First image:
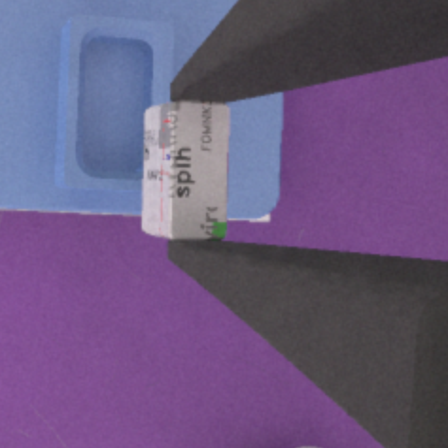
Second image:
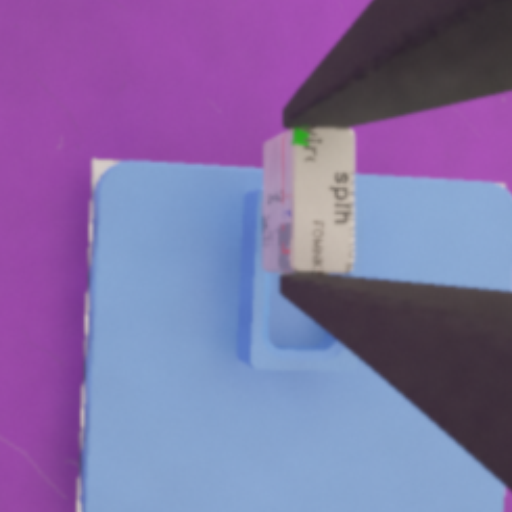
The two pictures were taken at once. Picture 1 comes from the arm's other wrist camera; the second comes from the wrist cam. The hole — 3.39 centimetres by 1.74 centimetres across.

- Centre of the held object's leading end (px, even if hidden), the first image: (169,170)
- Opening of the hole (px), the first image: (120,103)
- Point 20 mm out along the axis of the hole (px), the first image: (141,93)
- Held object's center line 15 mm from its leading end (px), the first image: (190,170)
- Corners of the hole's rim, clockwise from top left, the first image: (88,33), (156,39), (151,173), (82,169)
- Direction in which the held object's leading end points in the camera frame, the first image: [-0.17, -0.04, 0.98]
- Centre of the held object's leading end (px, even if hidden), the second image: (290,206)
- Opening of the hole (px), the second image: (308,280)
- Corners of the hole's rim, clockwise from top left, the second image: (276,208), (346,211), (339,352), (269,350)
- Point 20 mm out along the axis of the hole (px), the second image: (338,285)
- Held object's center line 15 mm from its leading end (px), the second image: (313,202)
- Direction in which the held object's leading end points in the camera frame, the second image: [-0.17, 0.03, 0.99]
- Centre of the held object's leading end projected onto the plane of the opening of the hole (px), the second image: (273,208)
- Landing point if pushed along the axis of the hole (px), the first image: (154,172)
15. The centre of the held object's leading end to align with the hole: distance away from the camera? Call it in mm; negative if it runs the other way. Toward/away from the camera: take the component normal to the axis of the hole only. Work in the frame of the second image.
9.2
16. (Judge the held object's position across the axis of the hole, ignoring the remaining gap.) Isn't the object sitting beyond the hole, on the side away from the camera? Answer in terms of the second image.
No
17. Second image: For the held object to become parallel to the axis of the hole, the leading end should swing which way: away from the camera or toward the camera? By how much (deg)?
0.1 degrees toward
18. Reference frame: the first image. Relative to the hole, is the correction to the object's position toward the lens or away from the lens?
Toward the lens
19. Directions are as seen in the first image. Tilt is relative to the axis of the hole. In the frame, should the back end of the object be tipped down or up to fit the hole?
up
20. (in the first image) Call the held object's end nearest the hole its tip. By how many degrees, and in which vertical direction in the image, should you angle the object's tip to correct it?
2.0° down
